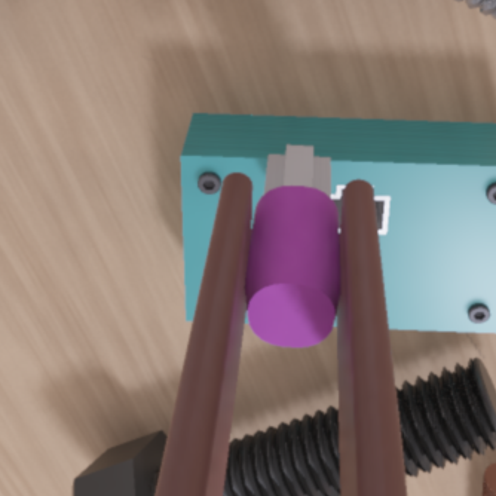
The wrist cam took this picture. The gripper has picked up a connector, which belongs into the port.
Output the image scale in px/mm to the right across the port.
5.1
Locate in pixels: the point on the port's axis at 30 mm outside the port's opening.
[364, 321]
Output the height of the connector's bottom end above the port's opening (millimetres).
1.2
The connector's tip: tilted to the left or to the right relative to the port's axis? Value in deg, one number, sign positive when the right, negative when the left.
1
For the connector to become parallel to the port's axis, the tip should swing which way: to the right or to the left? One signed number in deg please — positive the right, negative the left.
-1
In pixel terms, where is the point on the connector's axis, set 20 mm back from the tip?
[295, 234]
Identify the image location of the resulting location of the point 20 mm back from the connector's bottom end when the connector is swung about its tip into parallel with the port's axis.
[298, 233]
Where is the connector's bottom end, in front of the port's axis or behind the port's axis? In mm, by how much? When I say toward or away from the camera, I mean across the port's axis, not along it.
11.2 mm in front
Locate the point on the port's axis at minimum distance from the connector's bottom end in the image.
[353, 217]
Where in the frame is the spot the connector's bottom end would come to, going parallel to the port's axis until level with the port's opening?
[298, 167]
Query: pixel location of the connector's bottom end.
[298, 170]
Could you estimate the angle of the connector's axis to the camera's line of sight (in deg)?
32
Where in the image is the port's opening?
[353, 214]
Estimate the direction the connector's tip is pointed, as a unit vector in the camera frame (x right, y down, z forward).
[0.05, -0.41, 0.91]
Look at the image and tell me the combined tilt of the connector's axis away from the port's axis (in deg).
2
